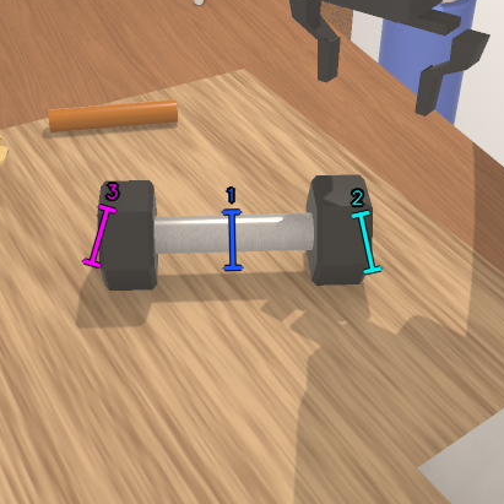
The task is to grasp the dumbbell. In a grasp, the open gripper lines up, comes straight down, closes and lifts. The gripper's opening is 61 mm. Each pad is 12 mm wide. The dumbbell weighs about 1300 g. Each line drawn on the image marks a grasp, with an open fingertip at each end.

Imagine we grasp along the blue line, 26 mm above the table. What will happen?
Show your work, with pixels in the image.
Open fingertips: [233, 267] and [231, 212]
Way in: clear.
The fingers overlap it by 16 mm from their tips.
Width at the pads: 23 mm
Once gripped, the pads press on it head-on.
Weight: about 1300 g
Center of mass: [233, 233], 1 mm horizontally from the middle of where it's gripped
The pads can hold that.
Answer: It's held firmly, and lifts cleanly.
